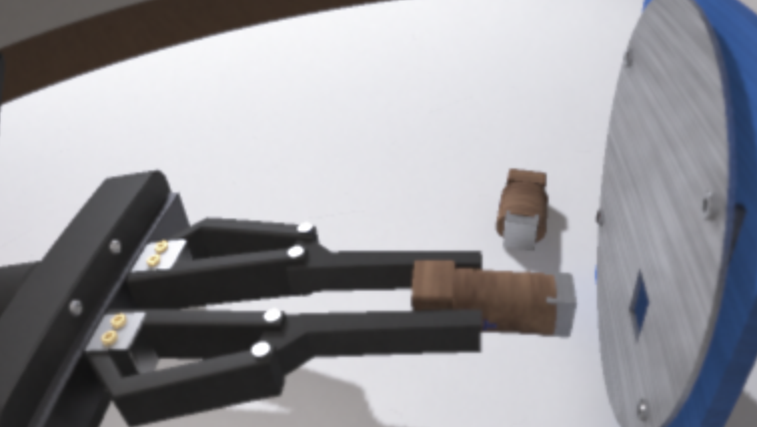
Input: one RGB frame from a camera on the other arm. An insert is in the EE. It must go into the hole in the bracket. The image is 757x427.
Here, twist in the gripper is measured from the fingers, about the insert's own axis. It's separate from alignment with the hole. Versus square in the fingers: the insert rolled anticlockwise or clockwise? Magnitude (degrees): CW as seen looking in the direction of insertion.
Clockwise, 1°
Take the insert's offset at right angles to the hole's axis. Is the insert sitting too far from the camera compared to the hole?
Yes
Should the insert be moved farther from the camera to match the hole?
No
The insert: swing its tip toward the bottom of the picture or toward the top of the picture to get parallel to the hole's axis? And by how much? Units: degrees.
Down, 1°
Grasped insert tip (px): x=571, y=305
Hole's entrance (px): x=638, y=306
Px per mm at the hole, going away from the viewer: 0.9
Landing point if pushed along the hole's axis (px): x=625, y=309
